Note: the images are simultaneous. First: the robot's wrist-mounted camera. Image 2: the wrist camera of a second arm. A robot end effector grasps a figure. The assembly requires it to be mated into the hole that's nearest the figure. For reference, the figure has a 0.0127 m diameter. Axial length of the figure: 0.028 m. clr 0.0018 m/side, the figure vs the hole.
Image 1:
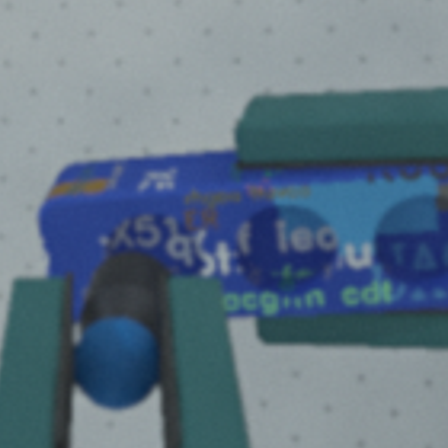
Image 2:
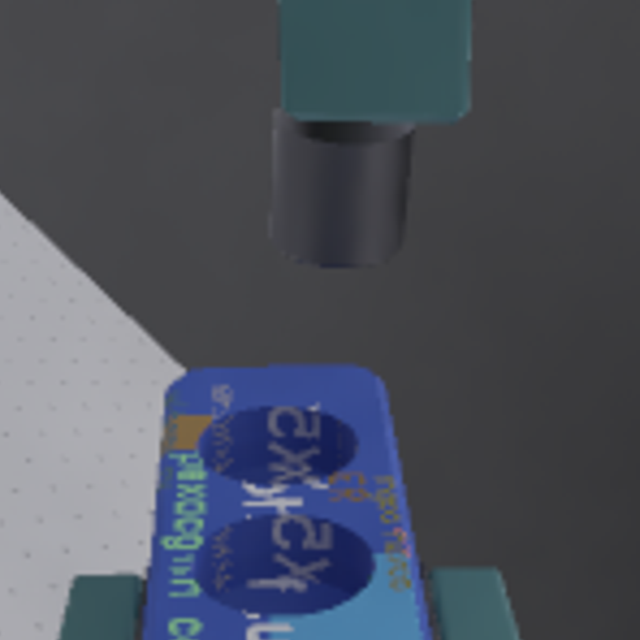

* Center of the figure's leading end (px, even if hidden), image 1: [133, 291]
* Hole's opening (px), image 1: [153, 259]
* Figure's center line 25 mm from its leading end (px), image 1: [114, 373]
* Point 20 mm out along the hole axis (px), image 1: [135, 320]
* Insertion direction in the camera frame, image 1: [0.20, -0.33, 0.92]
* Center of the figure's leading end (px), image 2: [335, 241]
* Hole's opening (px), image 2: [277, 444]
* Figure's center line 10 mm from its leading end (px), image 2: [342, 141]
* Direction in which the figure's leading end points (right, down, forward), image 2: [-0.04, 0.88, 0.48]
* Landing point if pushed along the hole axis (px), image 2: [336, 446]
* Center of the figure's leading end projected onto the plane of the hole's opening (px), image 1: [153, 226]

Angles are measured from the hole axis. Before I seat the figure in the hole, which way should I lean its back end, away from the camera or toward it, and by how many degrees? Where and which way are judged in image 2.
Away from the camera, by 4 degrees.

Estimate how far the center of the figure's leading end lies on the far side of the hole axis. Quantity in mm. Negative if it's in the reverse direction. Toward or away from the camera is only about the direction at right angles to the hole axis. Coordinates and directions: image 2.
-0.6

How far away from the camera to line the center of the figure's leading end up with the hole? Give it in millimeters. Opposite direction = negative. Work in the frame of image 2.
0.6

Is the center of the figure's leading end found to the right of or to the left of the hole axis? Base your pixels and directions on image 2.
Right

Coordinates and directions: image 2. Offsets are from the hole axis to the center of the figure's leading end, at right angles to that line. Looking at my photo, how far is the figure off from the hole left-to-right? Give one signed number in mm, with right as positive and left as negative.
+5.8 mm

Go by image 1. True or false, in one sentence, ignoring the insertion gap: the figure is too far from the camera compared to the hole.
False, it is not too far from the camera.

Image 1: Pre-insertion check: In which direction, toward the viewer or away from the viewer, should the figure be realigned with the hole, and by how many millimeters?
Away from the viewer, 5.7 mm

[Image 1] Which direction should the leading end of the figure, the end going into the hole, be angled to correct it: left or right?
right

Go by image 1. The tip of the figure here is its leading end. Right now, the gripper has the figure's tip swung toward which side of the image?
Left
